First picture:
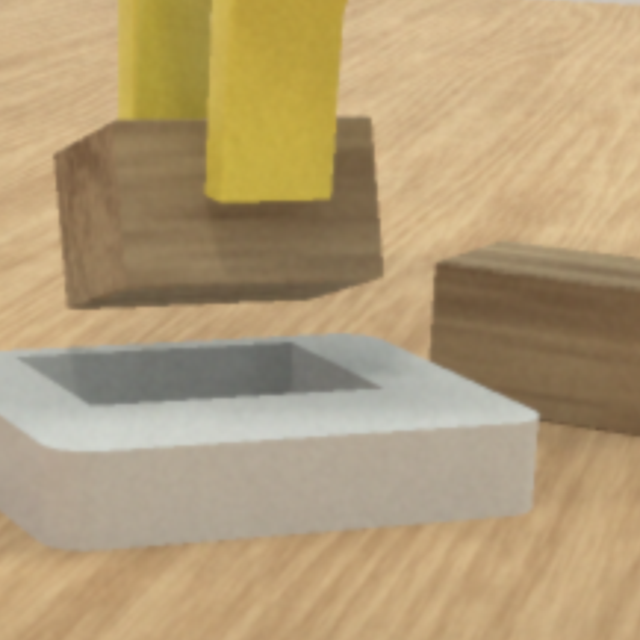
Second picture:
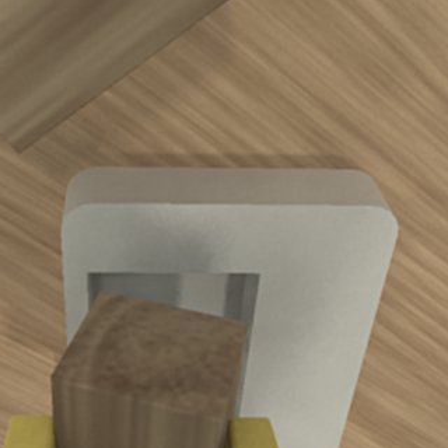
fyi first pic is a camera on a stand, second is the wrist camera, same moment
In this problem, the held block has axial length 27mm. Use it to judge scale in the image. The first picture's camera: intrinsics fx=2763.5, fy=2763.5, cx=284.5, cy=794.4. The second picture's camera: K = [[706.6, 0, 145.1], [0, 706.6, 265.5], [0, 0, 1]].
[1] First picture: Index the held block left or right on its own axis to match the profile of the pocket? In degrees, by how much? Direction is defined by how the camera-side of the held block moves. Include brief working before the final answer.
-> Across its leading end, its midline runs from (99, 299) to (344, 289)
Matched to the pocket, that would run from (99, 299) to (343, 289)
So it's rolled about 1° left
Answer: 1 degree right
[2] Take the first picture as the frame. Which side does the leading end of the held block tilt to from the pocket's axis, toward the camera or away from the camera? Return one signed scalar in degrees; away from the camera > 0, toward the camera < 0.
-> -17
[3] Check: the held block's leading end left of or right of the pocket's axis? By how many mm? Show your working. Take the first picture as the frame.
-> Leading end at (223, 294), pocket at (197, 372)
Gap along the axis ≈ 12.8 mm
Pushed straight in, it lands at (221, 369)
Its miss has a component of 23.8 px right
Scale that way ≈ 5.87 px/mm
Offset = 23.8 / 5.87 = 4.1 mm
Answer: 4.1 mm right
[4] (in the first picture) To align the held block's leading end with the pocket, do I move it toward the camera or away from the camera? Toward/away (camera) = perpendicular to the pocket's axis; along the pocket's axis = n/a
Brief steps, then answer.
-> The first picture: leading end at (223, 294), pocket at (197, 372)
The second picture: leading end at (167, 386), pocket at (168, 361)
Let g be the gap along the axis, d the offset away from the first picture's camera, and s the offset to the right in the first picture
s ≈ 4.1 mm
In the first picture it looks 13.2 mm out along the axis: 0.98 g + 0.22 d = 13.2
In the second picture it looks -0.7 mm across the axis (right is positive): -0.88 d + 0.48 s = -0.7
Solving: g = 12.8 mm, d = 3.0 mm
Answer: Toward
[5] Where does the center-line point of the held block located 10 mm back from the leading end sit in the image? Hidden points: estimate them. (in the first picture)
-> (219, 235)
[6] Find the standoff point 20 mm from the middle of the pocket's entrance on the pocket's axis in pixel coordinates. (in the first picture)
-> (201, 254)
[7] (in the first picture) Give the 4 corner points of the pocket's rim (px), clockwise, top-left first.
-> (14, 356), (292, 342), (384, 388), (91, 406)
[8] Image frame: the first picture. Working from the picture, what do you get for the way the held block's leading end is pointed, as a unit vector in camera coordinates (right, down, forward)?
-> [0.08, 0.99, 0.08]
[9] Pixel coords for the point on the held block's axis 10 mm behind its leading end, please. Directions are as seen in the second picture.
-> (154, 419)
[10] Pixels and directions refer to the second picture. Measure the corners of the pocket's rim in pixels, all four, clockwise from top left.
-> (87, 272), (260, 273), (236, 435), (92, 435)
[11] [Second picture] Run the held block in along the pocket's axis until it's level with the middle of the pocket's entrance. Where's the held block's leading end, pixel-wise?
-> (164, 346)
